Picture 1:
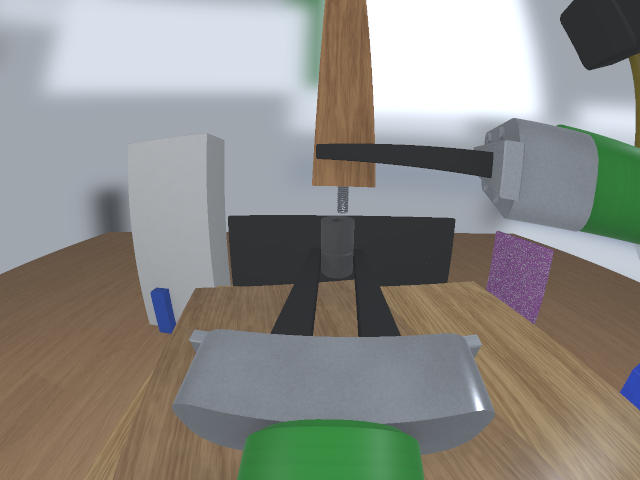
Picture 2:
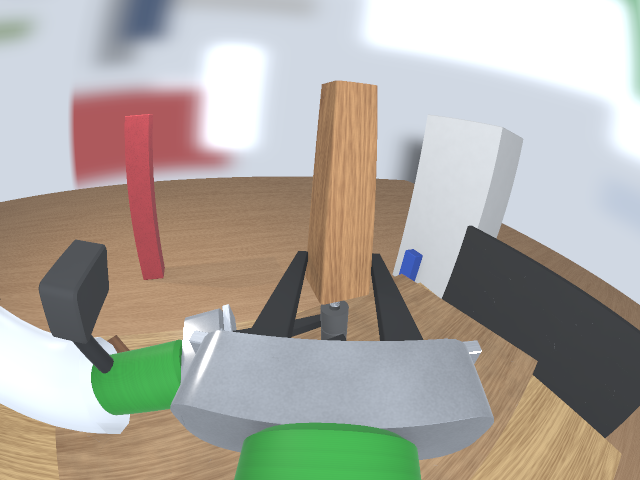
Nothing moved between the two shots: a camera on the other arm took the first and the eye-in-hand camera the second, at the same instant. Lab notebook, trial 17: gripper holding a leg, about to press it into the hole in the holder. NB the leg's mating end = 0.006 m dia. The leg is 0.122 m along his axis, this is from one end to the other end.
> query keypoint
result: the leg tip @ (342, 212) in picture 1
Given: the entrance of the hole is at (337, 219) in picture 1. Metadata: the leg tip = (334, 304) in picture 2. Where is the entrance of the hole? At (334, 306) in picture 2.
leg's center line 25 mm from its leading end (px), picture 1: (343, 163)
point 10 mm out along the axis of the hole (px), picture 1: (337, 201)
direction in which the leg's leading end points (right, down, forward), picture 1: [-0.01, 0.95, 0.30]
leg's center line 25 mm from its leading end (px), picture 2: (337, 270)
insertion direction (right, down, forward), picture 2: [-0.01, 0.90, 0.43]
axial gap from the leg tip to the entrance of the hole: 4 mm
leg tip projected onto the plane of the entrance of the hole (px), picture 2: (334, 309)
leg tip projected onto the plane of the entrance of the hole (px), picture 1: (342, 220)

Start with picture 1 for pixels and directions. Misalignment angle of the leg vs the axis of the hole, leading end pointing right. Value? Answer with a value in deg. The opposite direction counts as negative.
-0.8

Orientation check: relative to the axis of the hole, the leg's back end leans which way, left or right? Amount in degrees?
0.8 degrees right

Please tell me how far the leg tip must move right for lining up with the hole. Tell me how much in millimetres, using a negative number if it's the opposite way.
-2

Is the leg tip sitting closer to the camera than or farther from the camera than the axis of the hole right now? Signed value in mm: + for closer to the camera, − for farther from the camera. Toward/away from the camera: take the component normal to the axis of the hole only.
1

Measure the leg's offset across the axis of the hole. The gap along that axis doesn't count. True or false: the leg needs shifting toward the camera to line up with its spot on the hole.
False
